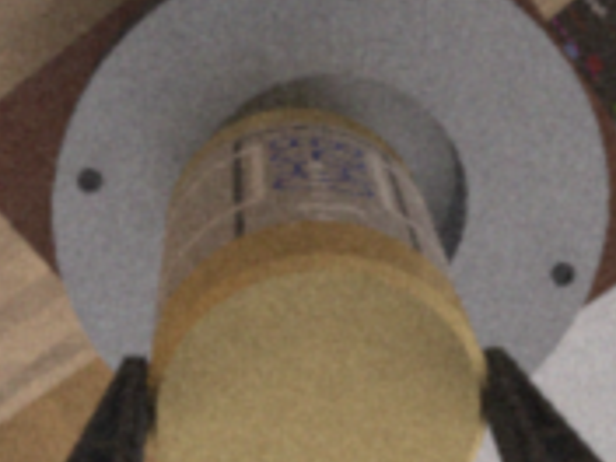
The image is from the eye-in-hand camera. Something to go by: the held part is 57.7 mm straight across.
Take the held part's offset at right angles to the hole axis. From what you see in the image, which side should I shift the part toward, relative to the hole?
The right
